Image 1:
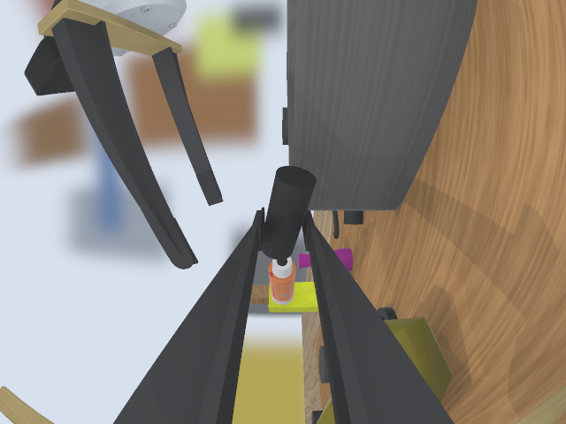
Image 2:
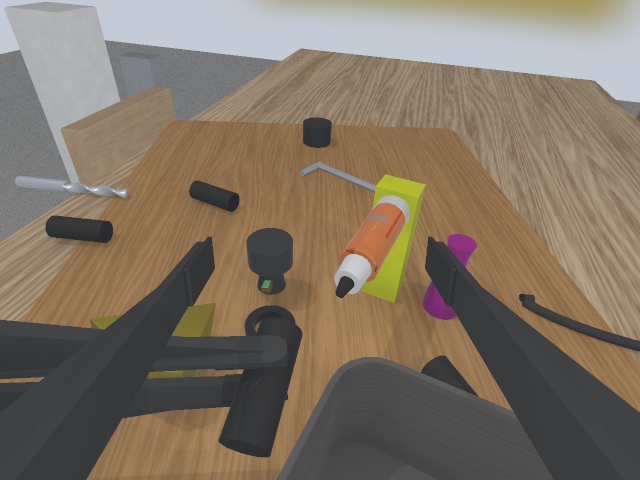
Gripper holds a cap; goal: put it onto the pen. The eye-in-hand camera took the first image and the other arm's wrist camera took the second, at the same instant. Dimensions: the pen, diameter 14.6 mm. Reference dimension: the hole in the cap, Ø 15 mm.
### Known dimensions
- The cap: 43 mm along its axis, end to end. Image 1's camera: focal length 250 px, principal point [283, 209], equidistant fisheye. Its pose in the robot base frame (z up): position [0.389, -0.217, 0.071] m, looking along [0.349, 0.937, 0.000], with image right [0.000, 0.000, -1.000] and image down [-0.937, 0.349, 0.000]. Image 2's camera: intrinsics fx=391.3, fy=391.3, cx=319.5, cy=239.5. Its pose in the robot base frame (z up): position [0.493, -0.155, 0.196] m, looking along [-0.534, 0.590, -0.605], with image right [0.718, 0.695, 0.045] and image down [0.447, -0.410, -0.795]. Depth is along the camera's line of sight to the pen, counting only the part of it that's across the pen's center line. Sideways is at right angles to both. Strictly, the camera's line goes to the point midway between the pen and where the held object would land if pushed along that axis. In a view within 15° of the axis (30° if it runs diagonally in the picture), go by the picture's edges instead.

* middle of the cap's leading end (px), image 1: [276, 247]
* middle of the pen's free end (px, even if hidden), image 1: [282, 255]
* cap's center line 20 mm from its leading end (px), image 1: [284, 218]
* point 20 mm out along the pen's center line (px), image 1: [281, 239]
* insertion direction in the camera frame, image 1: [0.00, 0.62, 0.78]
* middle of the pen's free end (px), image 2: [339, 294]
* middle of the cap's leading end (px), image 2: [281, 328]
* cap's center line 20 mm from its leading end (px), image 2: [266, 378]
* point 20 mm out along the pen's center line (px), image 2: [319, 325]
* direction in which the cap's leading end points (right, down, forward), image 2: [0.21, -0.74, 0.64]
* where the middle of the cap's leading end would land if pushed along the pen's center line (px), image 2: [316, 281]
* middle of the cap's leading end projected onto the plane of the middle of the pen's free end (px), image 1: [277, 271]
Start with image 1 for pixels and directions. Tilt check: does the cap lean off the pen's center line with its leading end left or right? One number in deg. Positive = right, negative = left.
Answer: -12
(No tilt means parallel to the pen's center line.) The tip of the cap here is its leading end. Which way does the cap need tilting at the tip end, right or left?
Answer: Right
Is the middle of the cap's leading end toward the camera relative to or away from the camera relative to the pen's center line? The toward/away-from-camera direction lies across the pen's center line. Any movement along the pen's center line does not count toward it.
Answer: toward
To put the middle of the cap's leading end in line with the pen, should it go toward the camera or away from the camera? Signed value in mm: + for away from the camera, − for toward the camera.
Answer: 12
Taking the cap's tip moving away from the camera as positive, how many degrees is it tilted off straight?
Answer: -14°
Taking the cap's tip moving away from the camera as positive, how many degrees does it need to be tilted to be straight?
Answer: 14°
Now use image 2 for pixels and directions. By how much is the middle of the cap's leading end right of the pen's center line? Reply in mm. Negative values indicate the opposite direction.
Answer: -12
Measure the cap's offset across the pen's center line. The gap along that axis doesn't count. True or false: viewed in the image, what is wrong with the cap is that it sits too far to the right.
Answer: False
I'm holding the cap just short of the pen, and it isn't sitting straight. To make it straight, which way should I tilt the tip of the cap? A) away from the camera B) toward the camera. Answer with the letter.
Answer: A
